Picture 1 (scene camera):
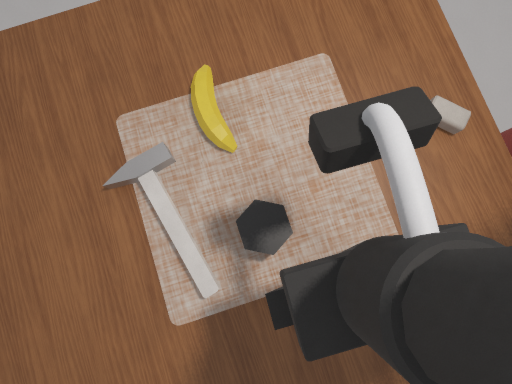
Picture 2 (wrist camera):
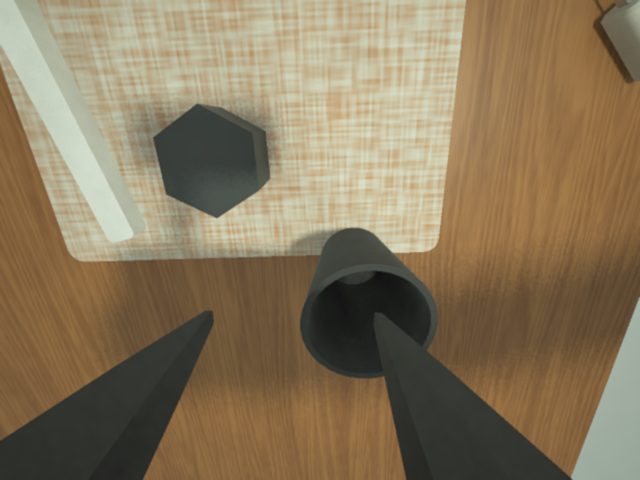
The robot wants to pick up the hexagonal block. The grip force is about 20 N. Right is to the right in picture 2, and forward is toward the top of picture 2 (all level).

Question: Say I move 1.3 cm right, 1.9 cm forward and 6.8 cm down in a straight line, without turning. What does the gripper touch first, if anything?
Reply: The cup
